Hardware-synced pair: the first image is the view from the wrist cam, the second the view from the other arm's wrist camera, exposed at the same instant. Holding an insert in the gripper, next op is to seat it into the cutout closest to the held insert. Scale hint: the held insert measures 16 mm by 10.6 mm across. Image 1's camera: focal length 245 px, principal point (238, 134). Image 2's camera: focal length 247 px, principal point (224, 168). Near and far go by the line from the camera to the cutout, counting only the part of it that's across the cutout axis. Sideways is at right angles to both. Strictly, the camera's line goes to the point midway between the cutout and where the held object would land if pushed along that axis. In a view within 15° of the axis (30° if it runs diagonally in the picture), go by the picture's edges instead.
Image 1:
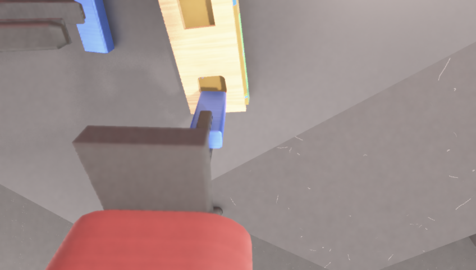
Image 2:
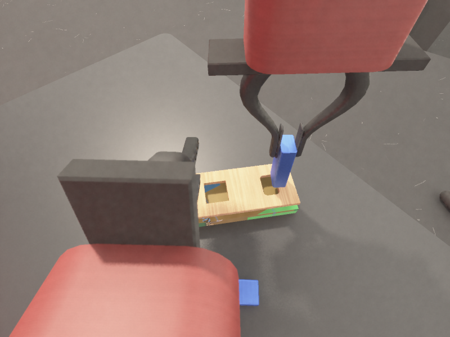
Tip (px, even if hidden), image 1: (213, 98)
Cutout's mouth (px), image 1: (211, 85)
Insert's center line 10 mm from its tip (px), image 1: (212, 106)
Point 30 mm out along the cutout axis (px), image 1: (200, 111)
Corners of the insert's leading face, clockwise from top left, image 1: (201, 91), (225, 92), (225, 105), (202, 105)
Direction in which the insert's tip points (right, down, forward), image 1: [0.02, -0.59, 0.81]
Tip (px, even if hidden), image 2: (277, 179)
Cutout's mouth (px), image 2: (269, 184)
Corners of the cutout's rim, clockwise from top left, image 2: (259, 176), (274, 174), (280, 193), (264, 195)
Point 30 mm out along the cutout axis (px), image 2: (276, 165)
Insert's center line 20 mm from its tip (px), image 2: (281, 163)
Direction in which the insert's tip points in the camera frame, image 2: [0.02, 0.59, 0.81]
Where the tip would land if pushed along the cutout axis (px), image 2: (276, 182)
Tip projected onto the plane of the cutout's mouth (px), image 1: (215, 94)
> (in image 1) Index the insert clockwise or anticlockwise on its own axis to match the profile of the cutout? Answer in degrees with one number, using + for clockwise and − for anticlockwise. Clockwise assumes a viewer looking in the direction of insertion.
-8
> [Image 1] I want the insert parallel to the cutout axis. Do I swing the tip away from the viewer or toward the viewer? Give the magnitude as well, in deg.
4° toward
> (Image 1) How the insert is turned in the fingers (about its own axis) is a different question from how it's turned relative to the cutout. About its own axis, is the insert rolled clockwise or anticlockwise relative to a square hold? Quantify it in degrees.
0°
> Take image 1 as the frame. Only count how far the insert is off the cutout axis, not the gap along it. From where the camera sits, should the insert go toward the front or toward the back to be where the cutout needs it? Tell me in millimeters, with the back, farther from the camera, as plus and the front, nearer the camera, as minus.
-4.6 mm
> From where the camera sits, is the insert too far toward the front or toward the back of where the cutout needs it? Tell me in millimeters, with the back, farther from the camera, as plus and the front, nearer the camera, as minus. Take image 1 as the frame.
+4.6 mm
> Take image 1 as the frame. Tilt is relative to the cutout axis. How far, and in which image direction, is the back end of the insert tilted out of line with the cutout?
4° to the right
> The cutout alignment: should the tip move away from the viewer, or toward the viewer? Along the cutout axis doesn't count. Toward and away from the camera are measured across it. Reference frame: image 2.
Toward
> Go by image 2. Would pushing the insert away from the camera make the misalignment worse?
Yes
